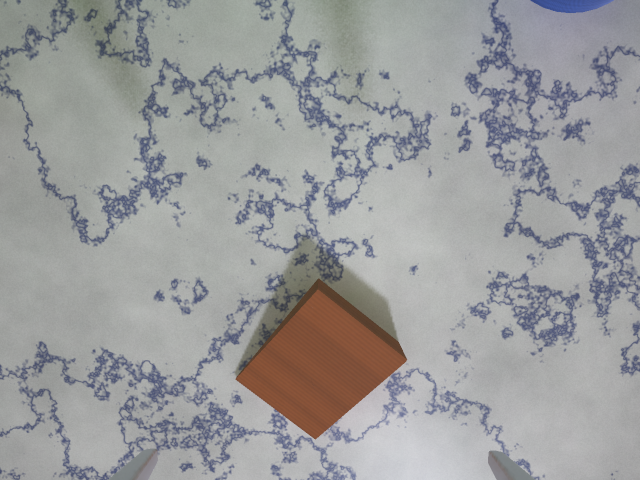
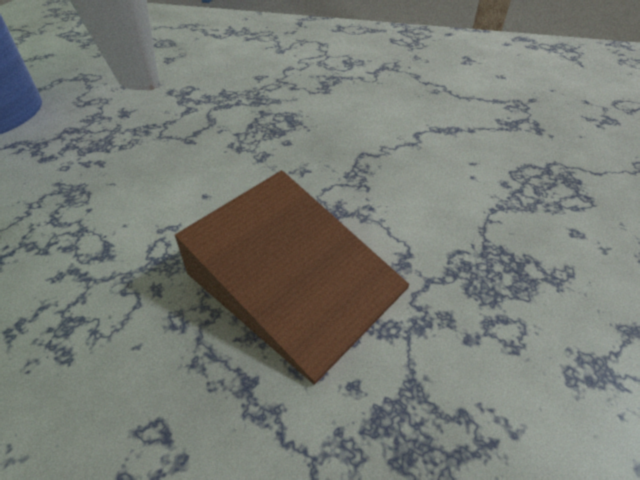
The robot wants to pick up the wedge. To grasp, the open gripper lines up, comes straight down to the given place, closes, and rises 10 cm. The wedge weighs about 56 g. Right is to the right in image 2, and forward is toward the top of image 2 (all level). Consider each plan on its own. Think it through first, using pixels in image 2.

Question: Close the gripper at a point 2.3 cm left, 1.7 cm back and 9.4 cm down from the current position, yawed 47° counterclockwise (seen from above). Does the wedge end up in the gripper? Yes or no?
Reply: Open fingertips: (127, 216) and (273, 367)
Their height above the table: 1.5 cm
Way in: clear.
Between the pads: nothing. They close 0.3 cm to the side of it.
Answer: No

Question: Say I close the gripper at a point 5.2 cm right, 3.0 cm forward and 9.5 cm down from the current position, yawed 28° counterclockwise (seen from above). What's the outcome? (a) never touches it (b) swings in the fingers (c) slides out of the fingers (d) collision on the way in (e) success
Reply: Open fingertips: (325, 148) and (436, 280)
Their height above the table: 1.5 cm
Way in: clear.
Between the pads: nothing. They close 1.7 cm to the side of it.
Answer: a

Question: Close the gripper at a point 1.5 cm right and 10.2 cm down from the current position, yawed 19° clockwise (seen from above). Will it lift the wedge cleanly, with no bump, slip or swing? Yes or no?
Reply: Open fingertips: (229, 361) and (333, 193)
Their height above the table: 0.7 cm
Way in: clear.
The fingers overlap it by 1.2 cm from their tips.
Width at the pads: 6.3 cm
Once gripped, the pads press on it about 20° from head-on.
Weight: about 56 g
Center of mass: (279, 256), 0.5 cm horizontally from the middle of where it's gripped
The pads can hold that.
Answer: Yes
